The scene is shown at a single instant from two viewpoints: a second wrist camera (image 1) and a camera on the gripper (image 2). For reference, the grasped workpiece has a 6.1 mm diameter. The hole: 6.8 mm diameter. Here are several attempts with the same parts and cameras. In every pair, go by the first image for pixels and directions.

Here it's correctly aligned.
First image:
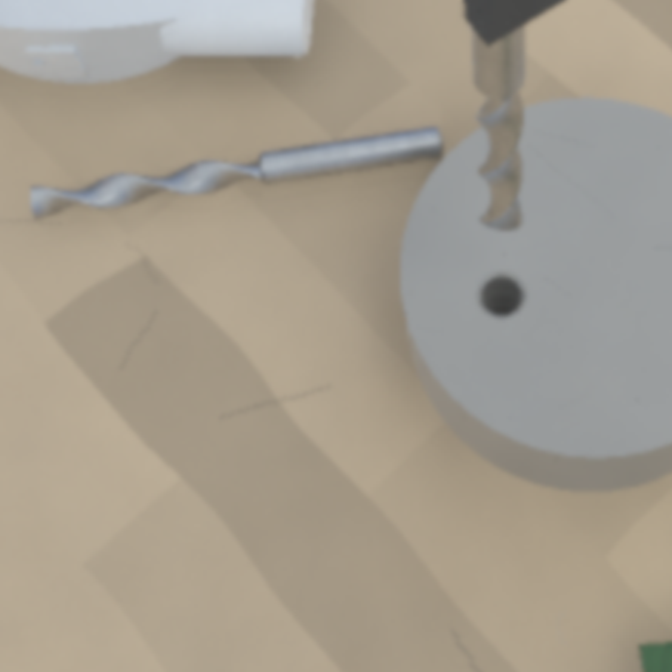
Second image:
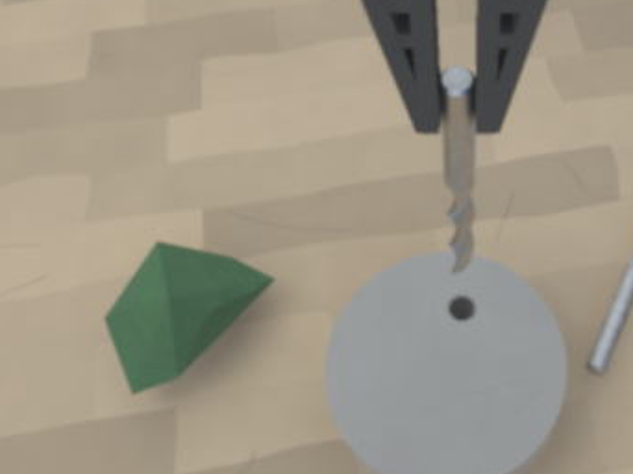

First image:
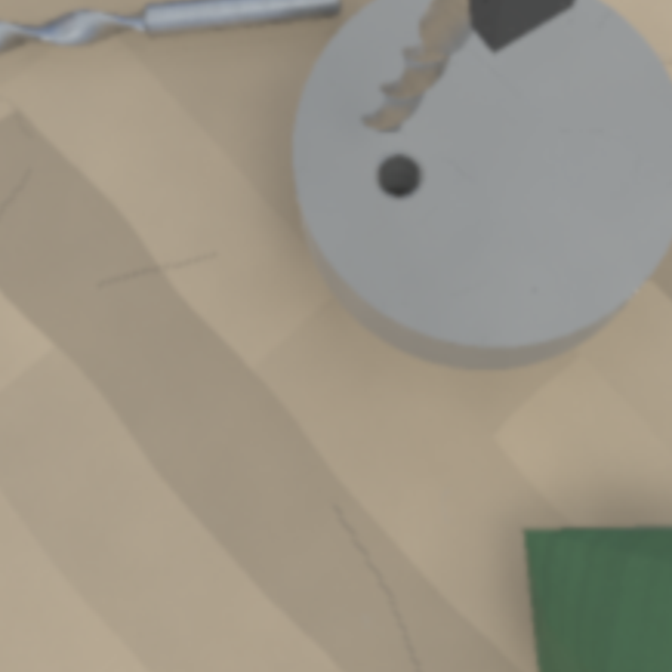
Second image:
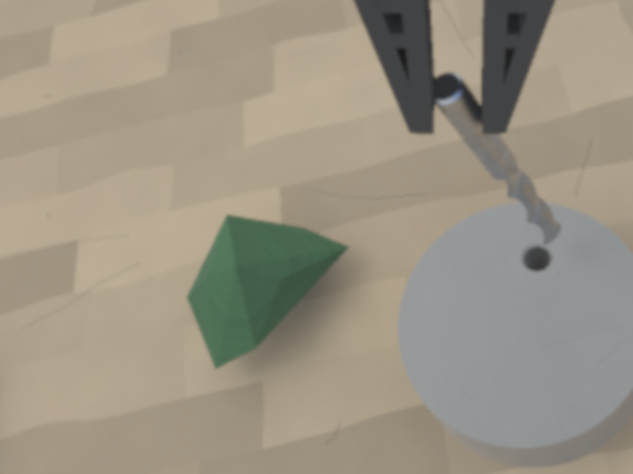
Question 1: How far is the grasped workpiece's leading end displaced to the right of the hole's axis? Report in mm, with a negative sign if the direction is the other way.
-3
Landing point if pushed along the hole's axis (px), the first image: x=380, y=148
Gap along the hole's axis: 12 mm

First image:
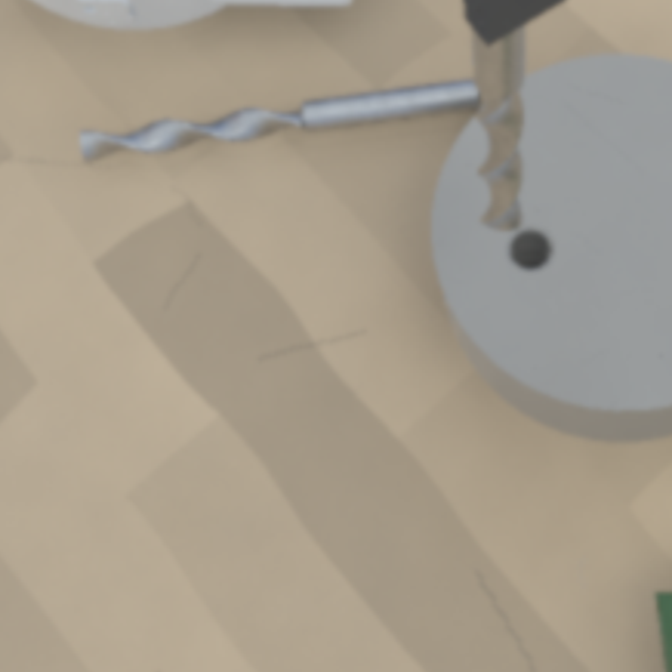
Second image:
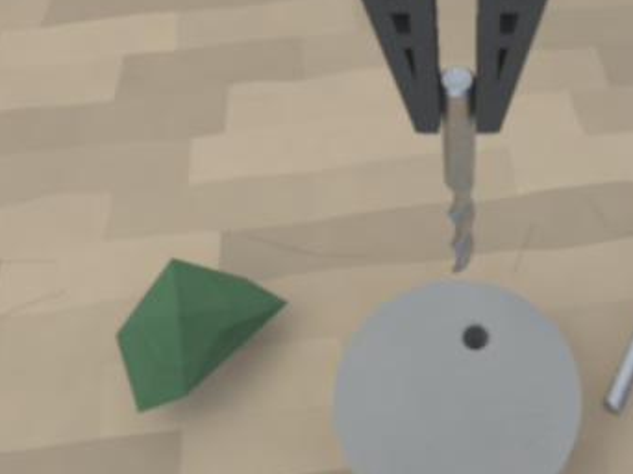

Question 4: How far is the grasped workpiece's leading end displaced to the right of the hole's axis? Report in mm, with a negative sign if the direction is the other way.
-4
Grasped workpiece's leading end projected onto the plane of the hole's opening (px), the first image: x=509, y=285
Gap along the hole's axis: 28 mm

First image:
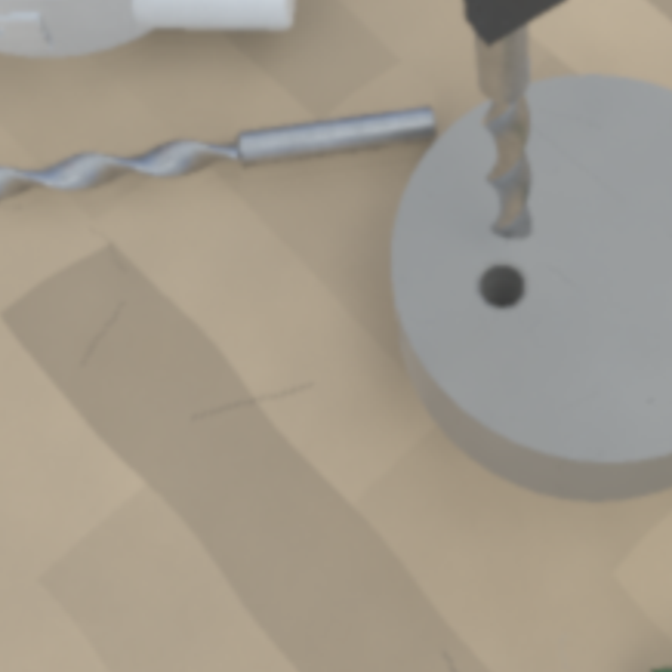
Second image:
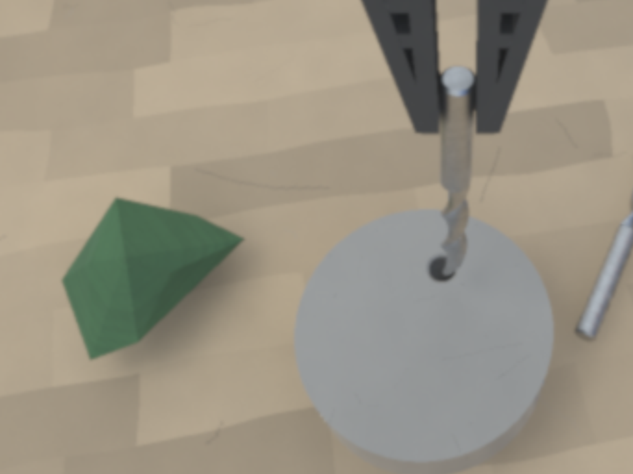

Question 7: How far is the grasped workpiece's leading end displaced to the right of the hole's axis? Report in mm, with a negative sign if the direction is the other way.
1
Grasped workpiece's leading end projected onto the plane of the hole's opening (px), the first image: x=509, y=257
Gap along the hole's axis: 10 mm

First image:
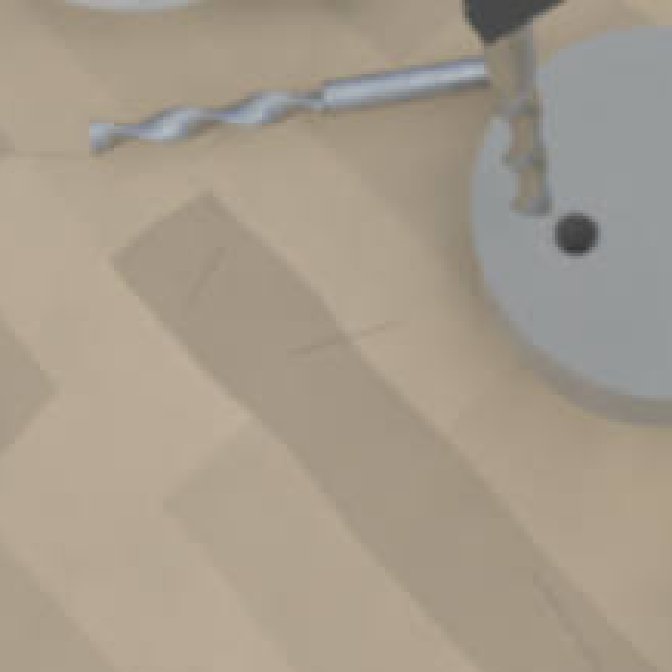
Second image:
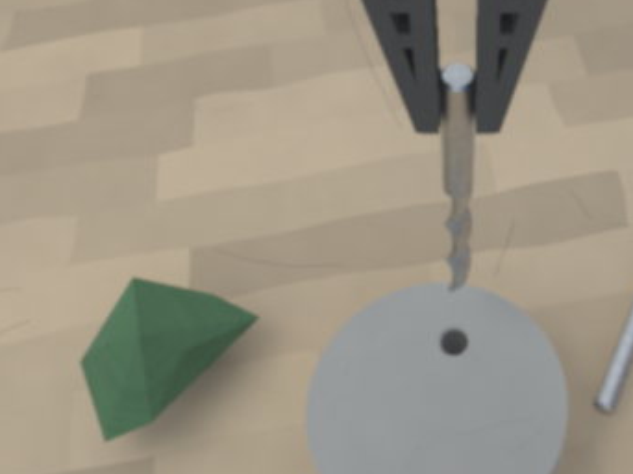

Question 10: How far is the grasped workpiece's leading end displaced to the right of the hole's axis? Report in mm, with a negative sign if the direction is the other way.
-7
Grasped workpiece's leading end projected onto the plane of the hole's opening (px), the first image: x=532, y=246
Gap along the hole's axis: 18 mm

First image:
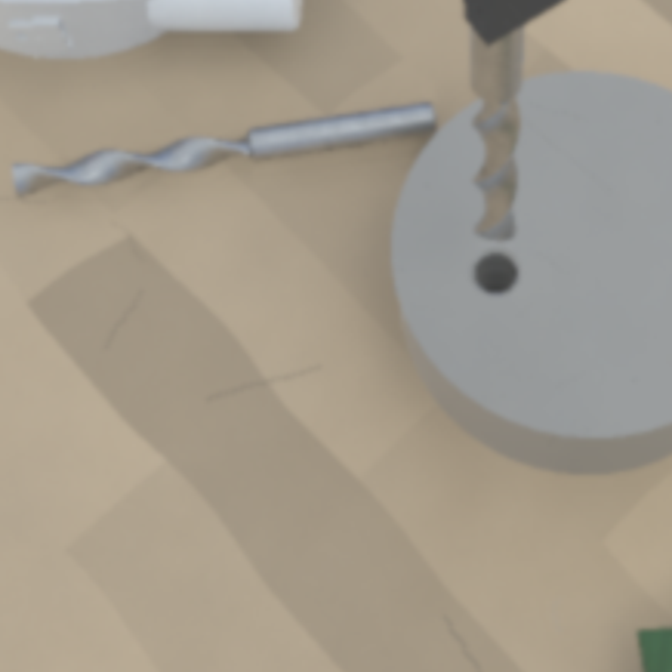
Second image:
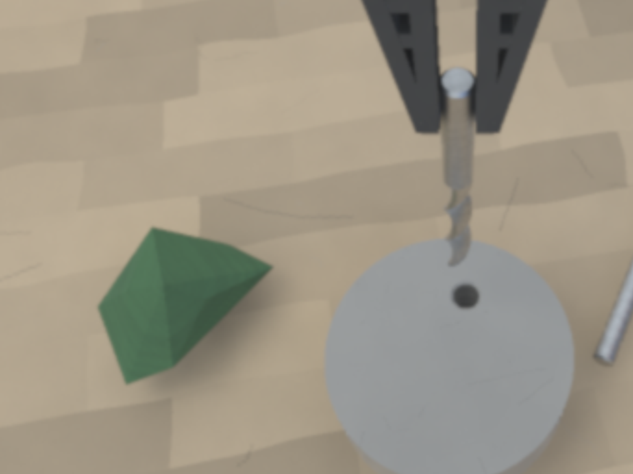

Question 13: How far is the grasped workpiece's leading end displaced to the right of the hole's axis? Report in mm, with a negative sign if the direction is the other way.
0
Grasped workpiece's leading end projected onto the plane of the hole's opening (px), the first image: x=495, y=285
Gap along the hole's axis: 20 mm
